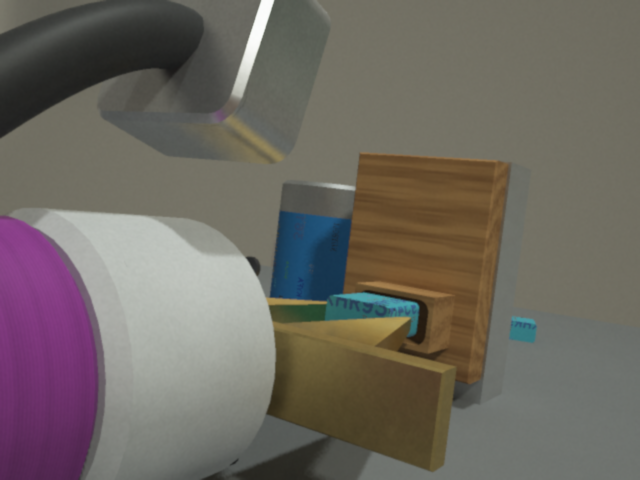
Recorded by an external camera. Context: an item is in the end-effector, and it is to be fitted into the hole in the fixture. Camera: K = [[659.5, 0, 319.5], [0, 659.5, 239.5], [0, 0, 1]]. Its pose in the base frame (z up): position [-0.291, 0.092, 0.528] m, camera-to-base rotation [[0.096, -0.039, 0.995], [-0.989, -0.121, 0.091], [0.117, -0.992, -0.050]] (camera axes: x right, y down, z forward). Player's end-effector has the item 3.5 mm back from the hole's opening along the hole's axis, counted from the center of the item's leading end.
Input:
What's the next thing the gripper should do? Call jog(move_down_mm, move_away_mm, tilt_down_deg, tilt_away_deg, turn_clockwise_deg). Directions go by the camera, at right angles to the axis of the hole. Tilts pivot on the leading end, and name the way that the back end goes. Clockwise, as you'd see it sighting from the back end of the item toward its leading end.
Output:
jog(1.3, 0.7, 0, 0, 0)

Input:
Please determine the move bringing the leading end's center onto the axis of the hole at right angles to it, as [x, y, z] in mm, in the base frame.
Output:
[0.1, 0.2, -1.5]

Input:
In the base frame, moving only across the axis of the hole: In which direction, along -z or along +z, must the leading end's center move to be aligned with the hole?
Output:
-z

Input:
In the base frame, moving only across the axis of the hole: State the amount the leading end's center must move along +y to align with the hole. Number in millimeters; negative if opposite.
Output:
+0.2

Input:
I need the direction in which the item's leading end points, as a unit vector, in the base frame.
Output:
[0.88, -0.48, 0.00]
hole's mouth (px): [390, 317]
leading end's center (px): [387, 313]
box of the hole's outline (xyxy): [354, 288, 429, 347]
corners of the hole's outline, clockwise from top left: [359, 288], [429, 301], [423, 347], [354, 331]
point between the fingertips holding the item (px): [375, 316]
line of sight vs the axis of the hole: 28 degrees
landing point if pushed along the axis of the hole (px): [391, 313]
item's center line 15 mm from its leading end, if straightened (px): [366, 316]
